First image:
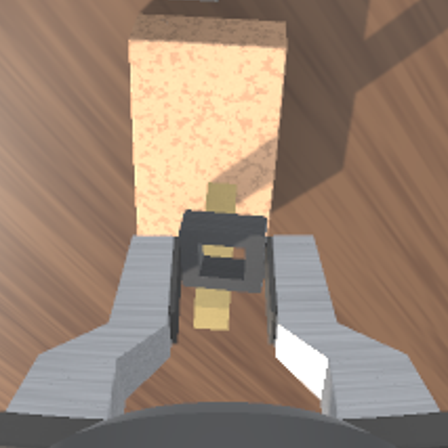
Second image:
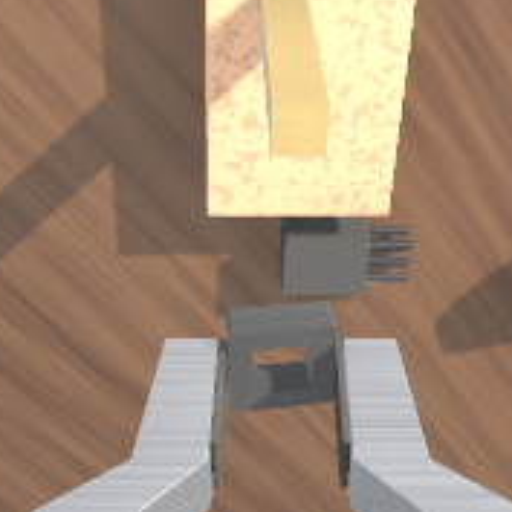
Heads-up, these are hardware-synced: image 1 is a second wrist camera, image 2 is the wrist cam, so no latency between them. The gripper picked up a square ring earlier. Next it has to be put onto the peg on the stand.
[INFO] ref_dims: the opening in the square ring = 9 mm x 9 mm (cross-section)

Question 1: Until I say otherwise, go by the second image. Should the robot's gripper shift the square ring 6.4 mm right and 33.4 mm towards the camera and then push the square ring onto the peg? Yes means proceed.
No. Swing the square ring's tail end 5 degrees left, pivoting on its leading end. Turn it 2 degrees clockwise, as seen from its tail end. Then make that move, and push it straight on.
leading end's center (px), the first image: (225, 241)
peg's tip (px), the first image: (211, 318)
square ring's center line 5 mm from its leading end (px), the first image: (222, 259)
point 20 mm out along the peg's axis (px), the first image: (205, 386)
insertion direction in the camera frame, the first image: [0.05, -0.51, 0.86]
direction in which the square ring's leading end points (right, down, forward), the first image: [0.13, -0.51, 0.85]
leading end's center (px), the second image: (277, 342)
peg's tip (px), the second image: (299, 132)
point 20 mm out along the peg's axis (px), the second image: (311, 214)
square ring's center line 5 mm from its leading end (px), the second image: (281, 366)
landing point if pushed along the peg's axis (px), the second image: (275, 310)
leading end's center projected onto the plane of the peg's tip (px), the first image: (227, 217)
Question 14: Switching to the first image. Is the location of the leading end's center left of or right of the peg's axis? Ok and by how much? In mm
right, 1.7 mm
